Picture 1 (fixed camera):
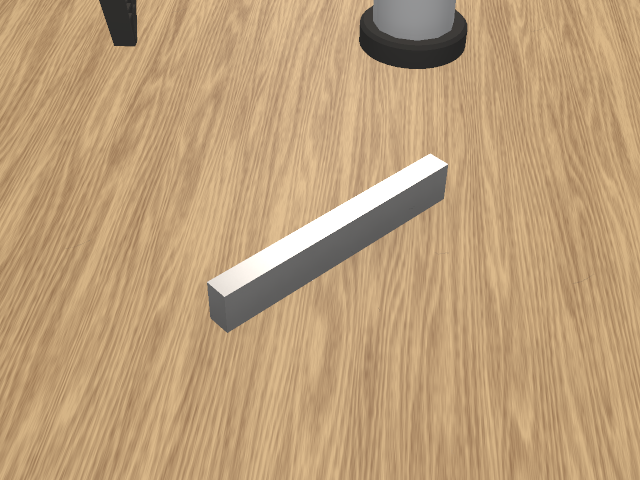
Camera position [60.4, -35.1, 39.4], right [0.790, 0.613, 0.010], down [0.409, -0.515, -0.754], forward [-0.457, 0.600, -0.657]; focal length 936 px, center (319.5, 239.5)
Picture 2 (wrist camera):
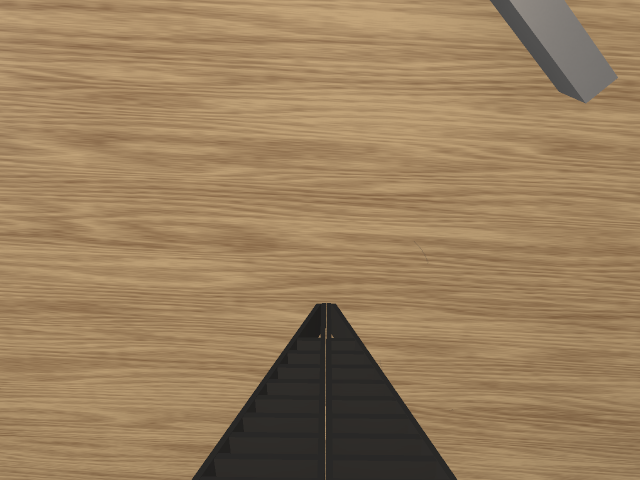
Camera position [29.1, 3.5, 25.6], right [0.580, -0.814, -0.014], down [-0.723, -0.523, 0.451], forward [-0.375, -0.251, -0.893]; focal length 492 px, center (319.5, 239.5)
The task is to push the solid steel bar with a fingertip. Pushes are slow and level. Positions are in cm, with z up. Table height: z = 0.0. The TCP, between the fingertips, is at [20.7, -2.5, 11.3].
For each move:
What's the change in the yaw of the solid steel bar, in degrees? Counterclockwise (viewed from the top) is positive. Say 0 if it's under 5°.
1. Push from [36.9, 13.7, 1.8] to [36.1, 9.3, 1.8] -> 0
